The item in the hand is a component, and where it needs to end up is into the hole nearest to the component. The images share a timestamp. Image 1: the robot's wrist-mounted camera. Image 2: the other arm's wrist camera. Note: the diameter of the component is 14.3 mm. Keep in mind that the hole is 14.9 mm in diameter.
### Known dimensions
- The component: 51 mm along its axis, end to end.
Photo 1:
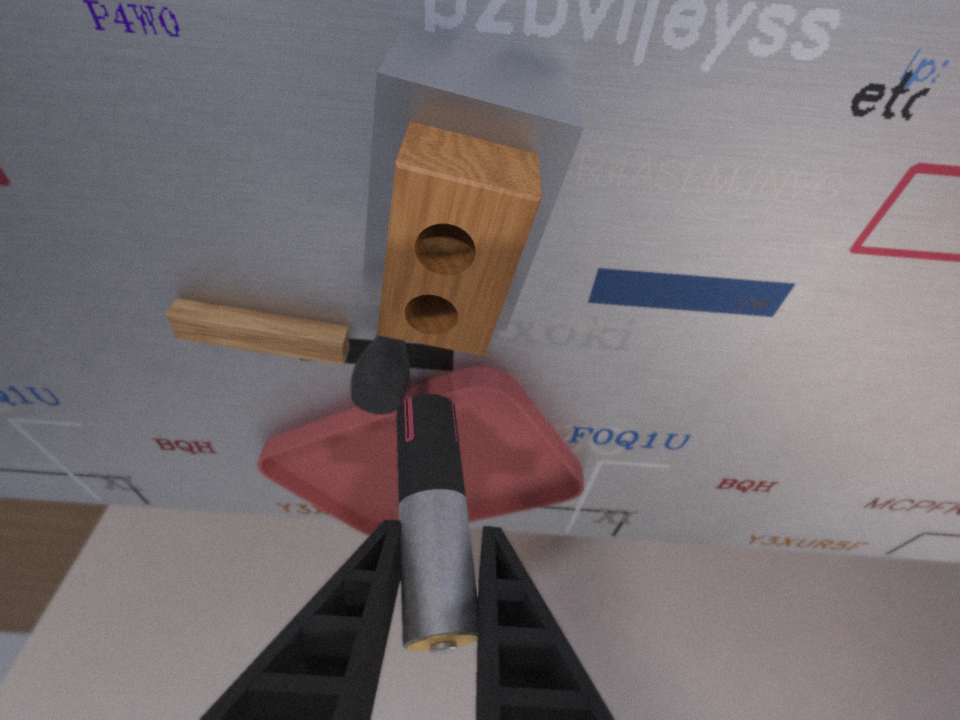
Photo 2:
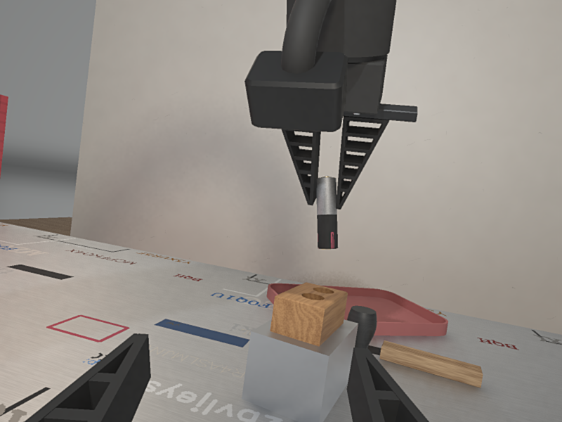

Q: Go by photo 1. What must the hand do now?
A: Tilt the component's back end 10 deg left, pivoting on its tip. Shift the component 2.4 mm left and 4.6 mm toward the camera. Then guide it straight in.
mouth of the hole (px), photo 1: (431, 315)
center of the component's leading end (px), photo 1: (425, 409)
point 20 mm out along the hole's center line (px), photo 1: (422, 369)
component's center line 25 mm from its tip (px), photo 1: (433, 508)
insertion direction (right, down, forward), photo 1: [0.04, -0.73, 0.68]
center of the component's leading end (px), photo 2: (327, 248)
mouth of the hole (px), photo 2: (323, 290)
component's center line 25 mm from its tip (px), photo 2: (326, 213)
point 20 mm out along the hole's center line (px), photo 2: (327, 262)
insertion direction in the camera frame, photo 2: [-0.14, 0.99, 0.05]
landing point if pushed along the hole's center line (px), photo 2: (322, 288)
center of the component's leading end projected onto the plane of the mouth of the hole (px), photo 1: (437, 328)
